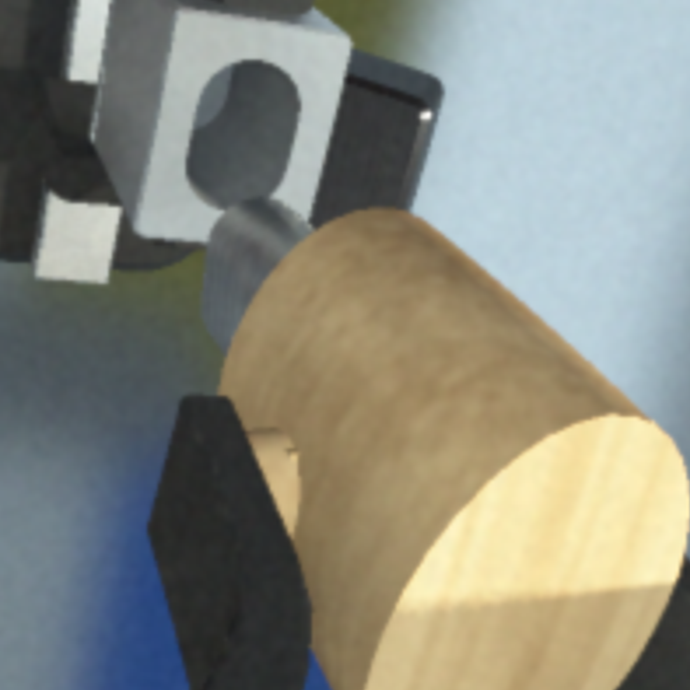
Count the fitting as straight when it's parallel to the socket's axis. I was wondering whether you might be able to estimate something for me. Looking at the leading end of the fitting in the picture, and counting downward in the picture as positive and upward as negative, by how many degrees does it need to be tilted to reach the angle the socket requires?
-4°
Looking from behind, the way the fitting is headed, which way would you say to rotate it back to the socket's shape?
Clockwise.
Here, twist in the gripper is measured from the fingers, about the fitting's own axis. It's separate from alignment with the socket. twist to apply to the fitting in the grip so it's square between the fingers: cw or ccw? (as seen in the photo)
cw
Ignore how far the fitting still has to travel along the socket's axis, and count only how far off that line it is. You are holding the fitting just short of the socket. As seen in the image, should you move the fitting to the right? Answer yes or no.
Yes
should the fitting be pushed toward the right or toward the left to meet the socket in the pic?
toward the right
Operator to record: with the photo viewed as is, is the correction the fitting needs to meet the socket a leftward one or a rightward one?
Rightward
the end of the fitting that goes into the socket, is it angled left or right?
left
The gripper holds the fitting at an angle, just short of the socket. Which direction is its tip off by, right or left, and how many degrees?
Left, 4 degrees
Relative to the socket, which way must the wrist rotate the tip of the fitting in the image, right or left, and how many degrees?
Right, 4 degrees
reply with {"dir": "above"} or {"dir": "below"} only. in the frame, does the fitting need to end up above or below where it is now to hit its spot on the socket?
{"dir": "above"}
